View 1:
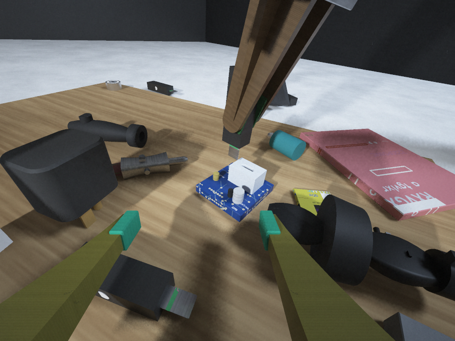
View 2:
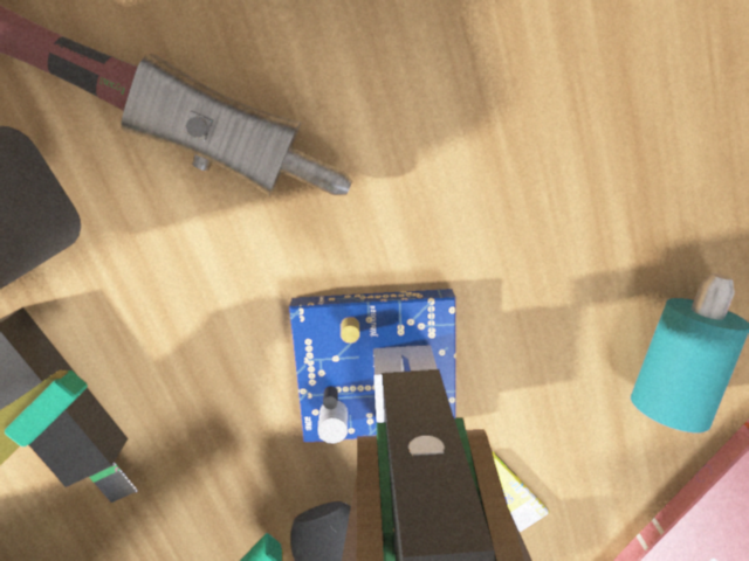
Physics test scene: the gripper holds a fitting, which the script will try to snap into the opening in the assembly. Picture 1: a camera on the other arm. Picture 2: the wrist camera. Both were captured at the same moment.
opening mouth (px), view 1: (248, 167)
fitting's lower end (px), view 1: (233, 157)
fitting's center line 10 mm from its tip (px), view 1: (235, 145)
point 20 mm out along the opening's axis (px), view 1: (252, 141)
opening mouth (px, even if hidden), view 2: (407, 414)
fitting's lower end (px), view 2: (405, 370)
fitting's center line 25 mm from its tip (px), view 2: (418, 440)
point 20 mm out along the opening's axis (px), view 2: (416, 470)
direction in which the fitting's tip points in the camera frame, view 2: [-0.05, -0.36, 0.93]
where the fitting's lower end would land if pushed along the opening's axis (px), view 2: (404, 365)
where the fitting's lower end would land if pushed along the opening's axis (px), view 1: (233, 160)
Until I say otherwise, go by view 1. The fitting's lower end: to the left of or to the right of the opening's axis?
left
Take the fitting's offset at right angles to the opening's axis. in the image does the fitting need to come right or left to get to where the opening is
right
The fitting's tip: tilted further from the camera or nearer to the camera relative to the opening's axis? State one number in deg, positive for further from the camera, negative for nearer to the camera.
0
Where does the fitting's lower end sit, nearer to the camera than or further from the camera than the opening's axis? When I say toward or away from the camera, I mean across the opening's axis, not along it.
further
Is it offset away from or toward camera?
Away
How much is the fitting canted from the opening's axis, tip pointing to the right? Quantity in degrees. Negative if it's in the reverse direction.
-1
